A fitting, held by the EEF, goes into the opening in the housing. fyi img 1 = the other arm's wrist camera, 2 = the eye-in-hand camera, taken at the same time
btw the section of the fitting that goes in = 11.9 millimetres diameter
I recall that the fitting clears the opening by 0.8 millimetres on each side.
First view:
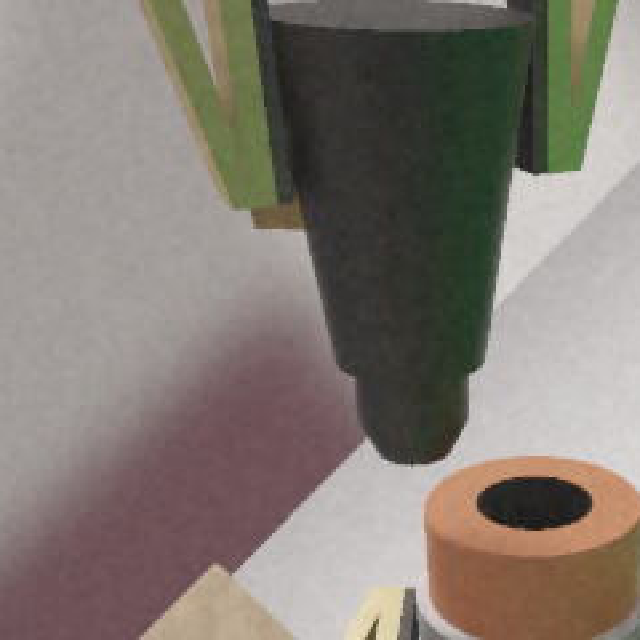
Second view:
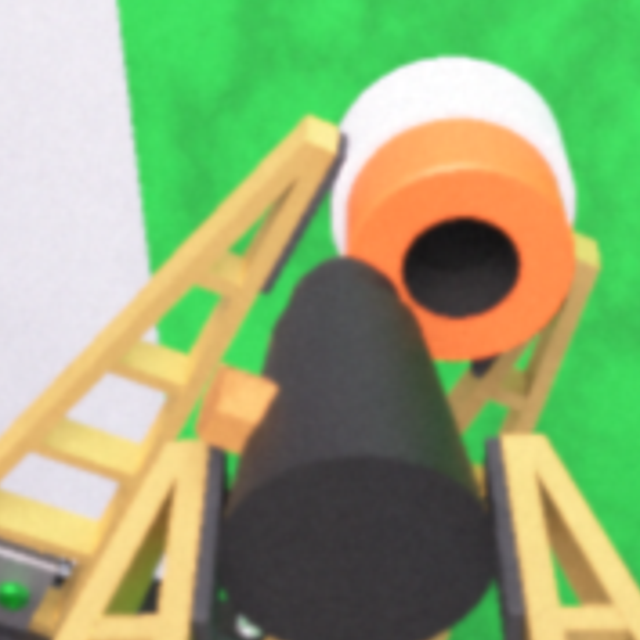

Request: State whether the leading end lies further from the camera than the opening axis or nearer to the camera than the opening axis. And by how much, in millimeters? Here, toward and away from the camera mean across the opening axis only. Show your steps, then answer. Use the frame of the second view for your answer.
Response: The second view: leading end at (344, 287), opening at (461, 269)
The first view: leading end at (414, 449), opening at (534, 501)
Let g be the gap along the axis, d the offset away from the second view's camera, and s the offset to the right in the second view
s ≈ -12.8 mm
In the second view it looks 0.0 mm out along the axis: 0.53 g + 0.84 d + 0.06 s = 0.0
In the first view it looks 5.7 mm out along the axis: 0.89 g - 0.39 d + 0.24 s = 5.7
Solving: g = 8.0 mm, d = -4.2 mm
Answer: 4.2 mm nearer

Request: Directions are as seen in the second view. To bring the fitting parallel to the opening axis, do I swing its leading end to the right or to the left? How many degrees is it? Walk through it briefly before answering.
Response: Leading end at (344, 287)
30 mm back along its center line: (353, 473)
If it were straight, that would be at (348, 466)
The difference has a component of 4.2 px to the right
At about 11.07 px/mm, that's 4.2 / 11.07 = 0.4 mm
Its rear end leans asin(0.4 / 30) = 1° that way, so its leading end points to the left
Answer: 1° right
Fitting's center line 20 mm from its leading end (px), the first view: (406, 263)
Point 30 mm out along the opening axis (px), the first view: (534, 233)
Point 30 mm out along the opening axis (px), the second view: (484, 434)
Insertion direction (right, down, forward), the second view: [-0.03, -0.64, 0.77]
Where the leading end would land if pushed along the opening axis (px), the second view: (343, 247)
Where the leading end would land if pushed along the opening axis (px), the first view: (419, 514)

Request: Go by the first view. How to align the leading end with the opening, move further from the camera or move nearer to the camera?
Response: Further

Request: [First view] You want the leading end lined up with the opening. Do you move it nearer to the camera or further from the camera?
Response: Further

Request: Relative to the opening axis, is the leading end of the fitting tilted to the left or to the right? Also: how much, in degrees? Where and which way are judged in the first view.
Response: 1° left

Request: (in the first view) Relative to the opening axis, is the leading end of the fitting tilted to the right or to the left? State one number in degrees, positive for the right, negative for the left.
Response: -1
